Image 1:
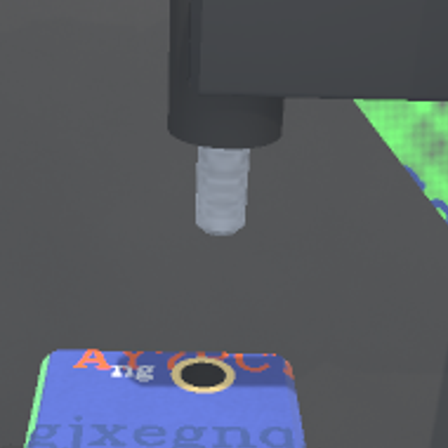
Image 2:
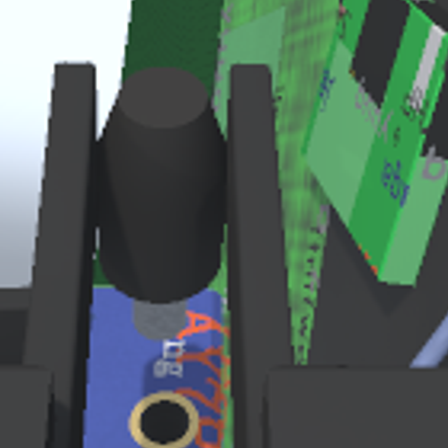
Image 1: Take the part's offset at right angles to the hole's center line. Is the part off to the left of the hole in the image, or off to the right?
It's off to the right.
